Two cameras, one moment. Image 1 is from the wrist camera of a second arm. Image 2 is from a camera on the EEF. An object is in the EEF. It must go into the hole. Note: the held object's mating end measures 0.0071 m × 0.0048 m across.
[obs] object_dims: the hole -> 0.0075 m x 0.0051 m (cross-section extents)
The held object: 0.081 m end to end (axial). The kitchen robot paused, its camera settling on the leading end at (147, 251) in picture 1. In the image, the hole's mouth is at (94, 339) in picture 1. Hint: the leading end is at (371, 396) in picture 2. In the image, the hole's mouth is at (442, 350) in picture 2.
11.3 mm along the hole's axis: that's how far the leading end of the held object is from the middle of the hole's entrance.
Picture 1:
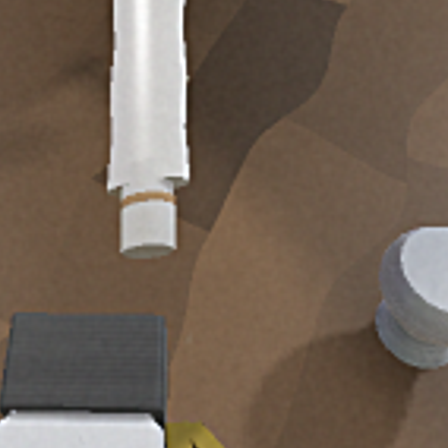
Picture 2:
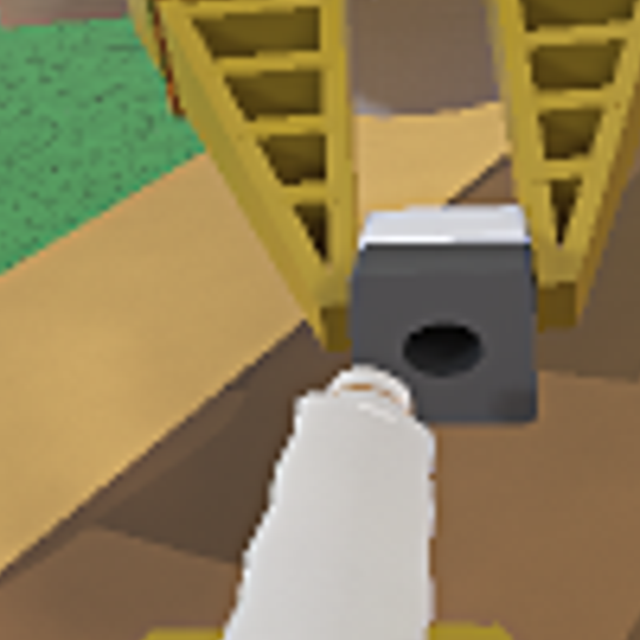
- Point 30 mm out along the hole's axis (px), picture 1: (111, 131)
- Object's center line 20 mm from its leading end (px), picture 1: (148, 113)
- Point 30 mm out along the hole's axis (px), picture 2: (432, 494)
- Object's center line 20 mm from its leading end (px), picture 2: (359, 469)
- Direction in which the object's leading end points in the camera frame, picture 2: [0.00, 0.02, 1.00]
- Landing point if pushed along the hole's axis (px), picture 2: (380, 349)
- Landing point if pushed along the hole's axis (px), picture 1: (143, 339)
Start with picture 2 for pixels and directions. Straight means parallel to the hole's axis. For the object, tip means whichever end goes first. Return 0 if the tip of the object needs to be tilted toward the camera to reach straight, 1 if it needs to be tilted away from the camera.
0
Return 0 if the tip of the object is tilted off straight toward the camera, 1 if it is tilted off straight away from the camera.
1
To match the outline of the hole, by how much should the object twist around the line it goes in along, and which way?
Anticlockwise, 20°.
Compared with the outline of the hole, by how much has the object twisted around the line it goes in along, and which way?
Clockwise, 20°.
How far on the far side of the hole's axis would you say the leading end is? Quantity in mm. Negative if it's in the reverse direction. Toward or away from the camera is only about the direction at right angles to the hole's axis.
0.7
